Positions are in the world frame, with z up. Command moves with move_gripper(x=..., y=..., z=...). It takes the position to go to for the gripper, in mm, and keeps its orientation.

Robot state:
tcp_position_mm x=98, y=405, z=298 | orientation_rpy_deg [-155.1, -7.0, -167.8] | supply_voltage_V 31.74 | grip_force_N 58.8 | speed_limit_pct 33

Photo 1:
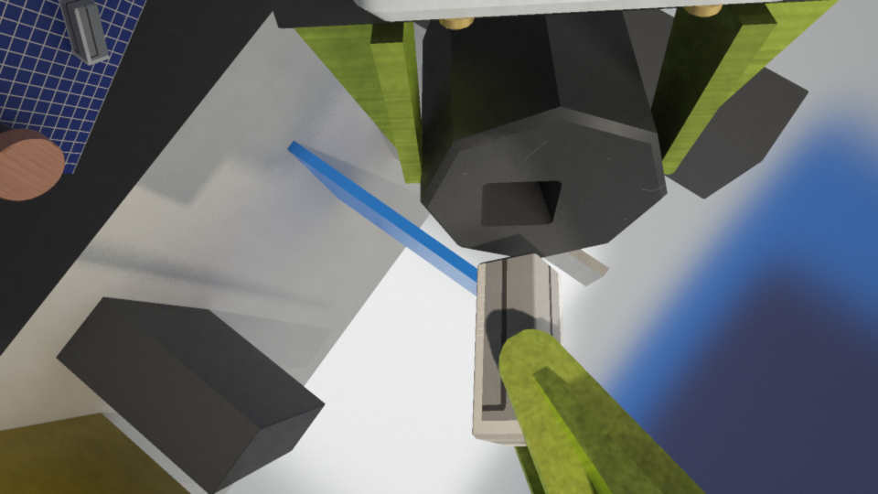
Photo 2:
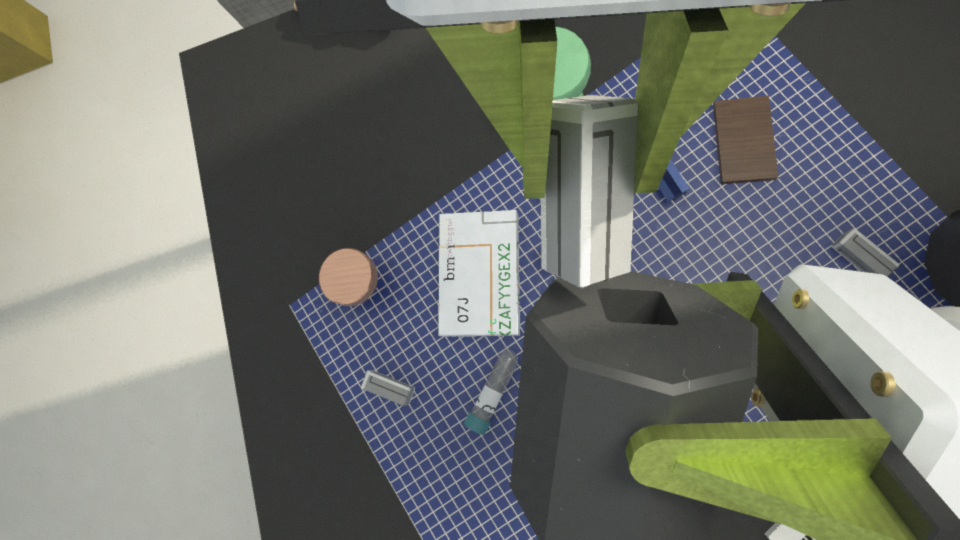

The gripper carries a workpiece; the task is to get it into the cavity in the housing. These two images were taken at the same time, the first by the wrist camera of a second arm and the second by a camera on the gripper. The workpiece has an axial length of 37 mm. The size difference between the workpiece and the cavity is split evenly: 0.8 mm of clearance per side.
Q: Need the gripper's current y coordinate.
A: 405 mm

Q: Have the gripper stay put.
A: move_gripper(x=98, y=405, z=298)
